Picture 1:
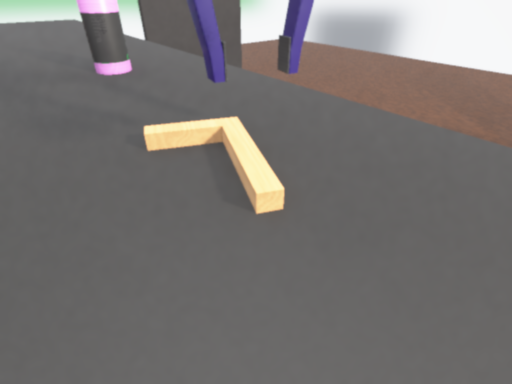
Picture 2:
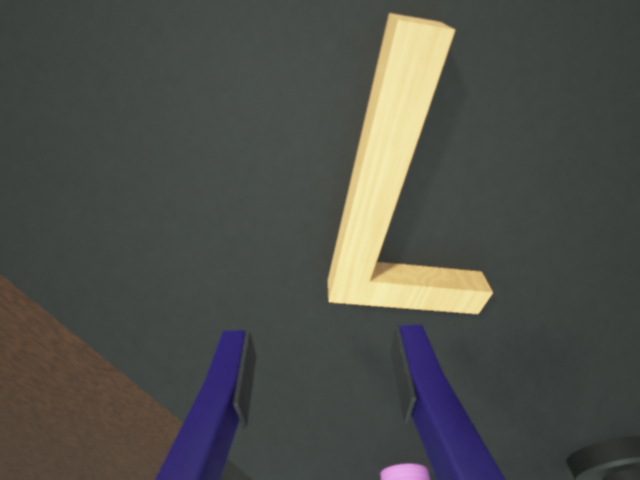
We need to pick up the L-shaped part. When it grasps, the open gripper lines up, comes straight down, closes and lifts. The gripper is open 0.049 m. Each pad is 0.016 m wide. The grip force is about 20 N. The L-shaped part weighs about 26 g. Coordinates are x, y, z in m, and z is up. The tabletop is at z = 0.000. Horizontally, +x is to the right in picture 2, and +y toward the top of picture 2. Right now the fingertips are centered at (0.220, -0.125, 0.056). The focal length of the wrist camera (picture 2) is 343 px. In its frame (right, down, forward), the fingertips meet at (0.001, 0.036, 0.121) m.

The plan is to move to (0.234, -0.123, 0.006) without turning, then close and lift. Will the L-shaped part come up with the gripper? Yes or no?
Yes

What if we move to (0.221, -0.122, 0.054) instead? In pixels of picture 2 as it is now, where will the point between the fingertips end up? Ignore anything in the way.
(326, 329)

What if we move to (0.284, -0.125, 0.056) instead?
(502, 338)

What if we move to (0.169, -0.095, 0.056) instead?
(149, 284)

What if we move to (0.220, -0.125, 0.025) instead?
(321, 278)

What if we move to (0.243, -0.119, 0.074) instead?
(400, 378)

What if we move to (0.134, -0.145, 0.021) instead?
(134, 304)
